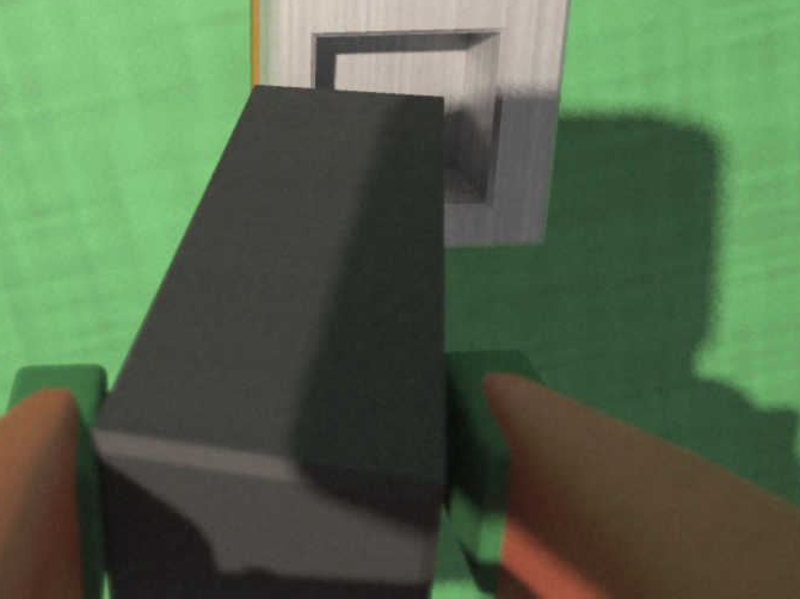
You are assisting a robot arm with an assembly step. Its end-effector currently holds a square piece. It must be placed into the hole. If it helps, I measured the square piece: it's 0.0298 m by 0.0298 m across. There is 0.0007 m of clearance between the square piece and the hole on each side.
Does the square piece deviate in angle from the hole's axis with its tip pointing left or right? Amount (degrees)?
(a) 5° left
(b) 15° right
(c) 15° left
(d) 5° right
b
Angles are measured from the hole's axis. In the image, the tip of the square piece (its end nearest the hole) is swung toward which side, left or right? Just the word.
right
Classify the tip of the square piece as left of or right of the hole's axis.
left
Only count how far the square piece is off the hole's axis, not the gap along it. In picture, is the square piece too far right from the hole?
No
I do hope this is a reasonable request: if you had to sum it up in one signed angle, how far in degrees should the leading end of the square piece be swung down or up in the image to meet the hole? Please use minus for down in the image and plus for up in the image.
-7°
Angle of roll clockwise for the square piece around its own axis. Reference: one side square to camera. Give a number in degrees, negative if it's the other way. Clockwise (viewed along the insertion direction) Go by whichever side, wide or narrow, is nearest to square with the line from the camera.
-8
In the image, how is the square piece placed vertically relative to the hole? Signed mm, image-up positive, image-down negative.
-5.6 mm
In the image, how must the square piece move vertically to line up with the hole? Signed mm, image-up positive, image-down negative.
+5.6 mm
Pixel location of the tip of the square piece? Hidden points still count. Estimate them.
(344, 170)
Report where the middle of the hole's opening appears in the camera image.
(405, 124)
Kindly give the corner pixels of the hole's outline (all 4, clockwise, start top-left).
(317, 38), (502, 33), (487, 205), (313, 211)
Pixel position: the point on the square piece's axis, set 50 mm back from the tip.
(305, 360)
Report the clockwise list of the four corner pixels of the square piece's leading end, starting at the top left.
(263, 88), (435, 100), (422, 248), (262, 232)
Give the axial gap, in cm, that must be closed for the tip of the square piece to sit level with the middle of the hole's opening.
0.66 cm
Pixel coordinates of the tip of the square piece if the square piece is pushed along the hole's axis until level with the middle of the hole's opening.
(337, 156)
